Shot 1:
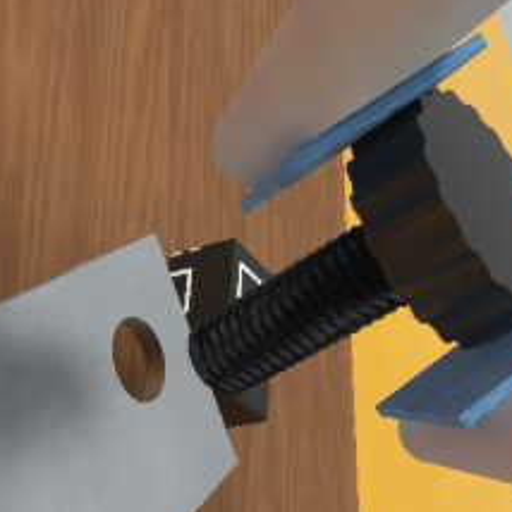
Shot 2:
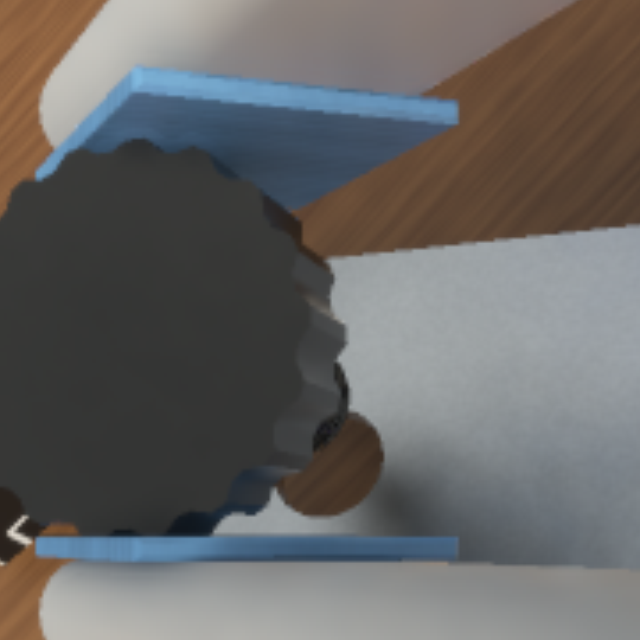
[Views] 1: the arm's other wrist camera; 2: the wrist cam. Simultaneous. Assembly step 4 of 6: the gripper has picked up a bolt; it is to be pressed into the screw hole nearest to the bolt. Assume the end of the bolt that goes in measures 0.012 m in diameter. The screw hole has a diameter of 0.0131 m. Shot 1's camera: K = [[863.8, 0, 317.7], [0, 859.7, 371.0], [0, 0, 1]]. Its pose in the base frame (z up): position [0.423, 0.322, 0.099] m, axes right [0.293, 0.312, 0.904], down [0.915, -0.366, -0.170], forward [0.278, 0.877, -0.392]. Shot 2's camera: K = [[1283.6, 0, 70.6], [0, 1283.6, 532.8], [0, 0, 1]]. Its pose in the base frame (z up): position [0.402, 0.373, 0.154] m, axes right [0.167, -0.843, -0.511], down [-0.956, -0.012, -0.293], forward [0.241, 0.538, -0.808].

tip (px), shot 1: [217, 359]
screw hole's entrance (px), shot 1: [140, 359]
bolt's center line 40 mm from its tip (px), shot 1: [450, 224]
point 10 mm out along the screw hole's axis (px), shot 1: [197, 347]
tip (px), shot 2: [295, 400]
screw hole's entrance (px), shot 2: [326, 462]
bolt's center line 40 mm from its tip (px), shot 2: [147, 351]
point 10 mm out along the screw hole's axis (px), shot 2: [293, 430]
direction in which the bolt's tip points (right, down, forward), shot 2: [0.44, 0.00, 0.90]
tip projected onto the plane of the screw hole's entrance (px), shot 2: [339, 444]
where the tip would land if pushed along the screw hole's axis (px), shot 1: [140, 375]

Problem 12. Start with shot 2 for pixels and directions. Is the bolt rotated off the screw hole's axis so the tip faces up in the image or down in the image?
up

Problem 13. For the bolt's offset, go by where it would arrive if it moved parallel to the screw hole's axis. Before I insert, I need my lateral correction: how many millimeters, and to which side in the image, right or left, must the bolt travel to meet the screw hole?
1.6 mm, left

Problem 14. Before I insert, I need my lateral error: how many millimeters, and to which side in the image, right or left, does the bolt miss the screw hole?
1.6 mm, right

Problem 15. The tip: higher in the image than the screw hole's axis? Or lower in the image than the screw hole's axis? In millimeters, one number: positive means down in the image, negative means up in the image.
-1.8

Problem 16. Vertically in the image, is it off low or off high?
High

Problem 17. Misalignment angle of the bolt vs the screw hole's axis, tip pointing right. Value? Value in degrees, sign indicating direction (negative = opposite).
-3

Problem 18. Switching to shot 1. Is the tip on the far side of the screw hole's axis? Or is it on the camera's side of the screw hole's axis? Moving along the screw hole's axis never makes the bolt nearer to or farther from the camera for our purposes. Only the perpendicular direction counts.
camera's side
